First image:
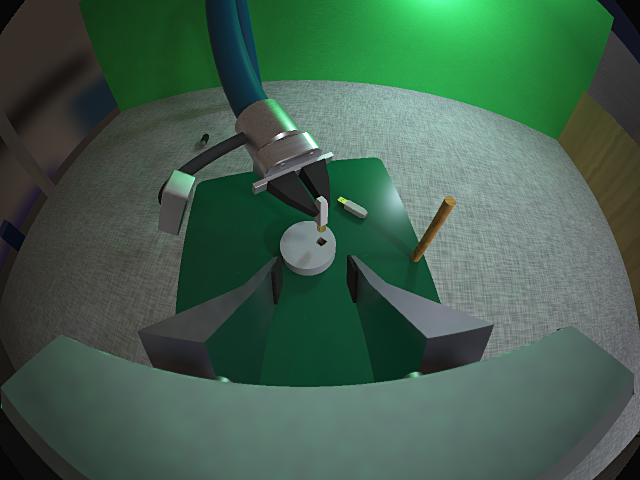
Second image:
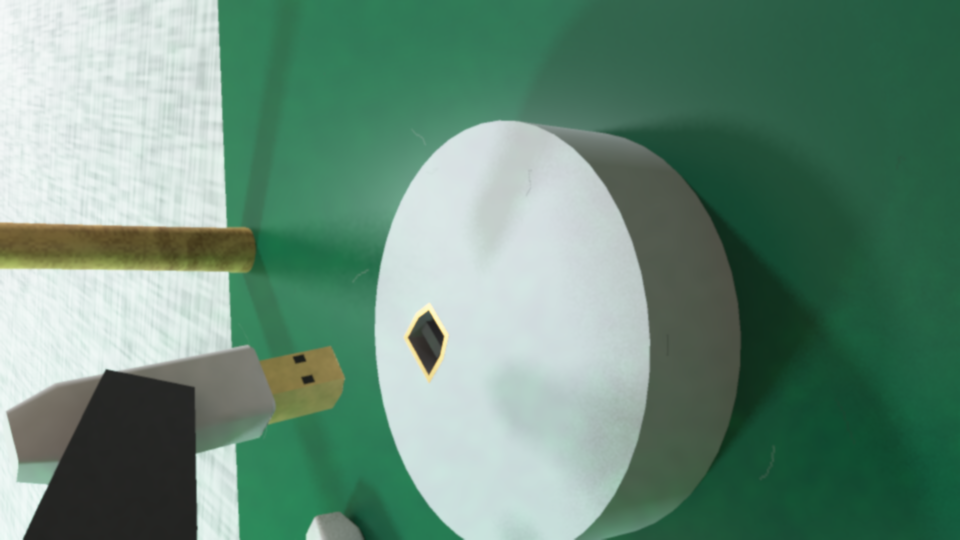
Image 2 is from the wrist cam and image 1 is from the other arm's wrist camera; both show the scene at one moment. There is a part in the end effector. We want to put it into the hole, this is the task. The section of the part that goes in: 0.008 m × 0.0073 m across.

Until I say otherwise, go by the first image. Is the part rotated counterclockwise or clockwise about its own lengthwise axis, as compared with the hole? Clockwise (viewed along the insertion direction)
Clockwise
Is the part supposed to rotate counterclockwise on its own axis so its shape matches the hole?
Yes
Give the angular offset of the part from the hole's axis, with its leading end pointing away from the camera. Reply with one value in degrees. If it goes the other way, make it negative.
-8.1
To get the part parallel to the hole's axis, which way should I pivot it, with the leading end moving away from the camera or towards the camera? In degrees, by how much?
8.1° away
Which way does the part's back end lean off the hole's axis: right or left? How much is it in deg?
1.5° right
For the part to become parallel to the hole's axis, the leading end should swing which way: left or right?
Right
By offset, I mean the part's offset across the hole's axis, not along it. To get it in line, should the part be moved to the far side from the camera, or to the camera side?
To the camera side, 4 mm.
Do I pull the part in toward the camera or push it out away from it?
Pull it in toward the camera, 4 mm.
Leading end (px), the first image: (321, 230)
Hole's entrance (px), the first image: (321, 241)
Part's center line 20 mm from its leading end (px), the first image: (321, 216)
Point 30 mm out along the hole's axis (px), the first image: (320, 226)
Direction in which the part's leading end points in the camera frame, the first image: [0.00, 0.64, 0.77]
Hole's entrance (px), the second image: (427, 339)
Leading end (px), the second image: (331, 373)
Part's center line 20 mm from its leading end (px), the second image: (202, 403)
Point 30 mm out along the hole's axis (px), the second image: (254, 348)
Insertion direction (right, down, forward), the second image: [0.79, 0.00, 0.61]
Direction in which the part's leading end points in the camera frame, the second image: [0.80, -0.14, 0.58]
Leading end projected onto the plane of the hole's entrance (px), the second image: (427, 366)
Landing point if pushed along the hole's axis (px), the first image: (321, 238)
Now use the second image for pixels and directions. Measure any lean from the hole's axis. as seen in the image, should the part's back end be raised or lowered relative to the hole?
it should be raised.
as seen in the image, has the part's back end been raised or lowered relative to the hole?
it's been lowered.
